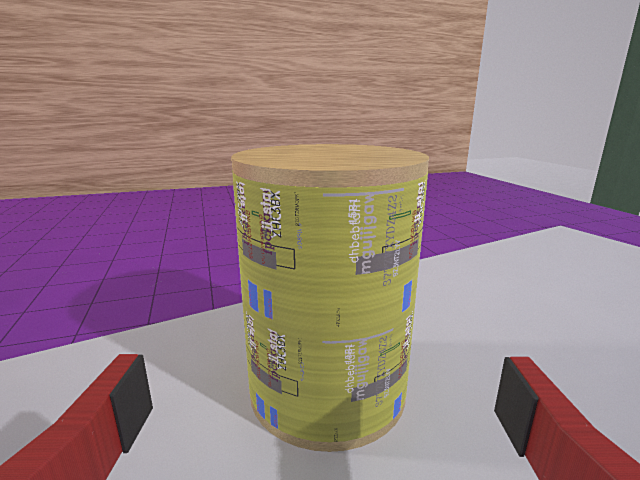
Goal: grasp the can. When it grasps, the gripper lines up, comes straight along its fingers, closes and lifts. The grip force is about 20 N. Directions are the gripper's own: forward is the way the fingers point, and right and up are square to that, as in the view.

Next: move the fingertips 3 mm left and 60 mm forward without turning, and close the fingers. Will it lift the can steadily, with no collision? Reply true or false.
true

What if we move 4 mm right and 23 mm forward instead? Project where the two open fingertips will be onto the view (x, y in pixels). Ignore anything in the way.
[188, 335] and [480, 337]

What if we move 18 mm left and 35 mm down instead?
[110, 473] and [423, 476]

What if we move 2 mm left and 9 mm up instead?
[135, 355] and [494, 357]

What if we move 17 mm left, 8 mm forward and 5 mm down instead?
[106, 376] and [429, 378]

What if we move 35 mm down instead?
[165, 471] and [480, 474]

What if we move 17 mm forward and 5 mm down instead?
[173, 359] and [474, 361]

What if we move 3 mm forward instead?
[153, 373] and [493, 375]
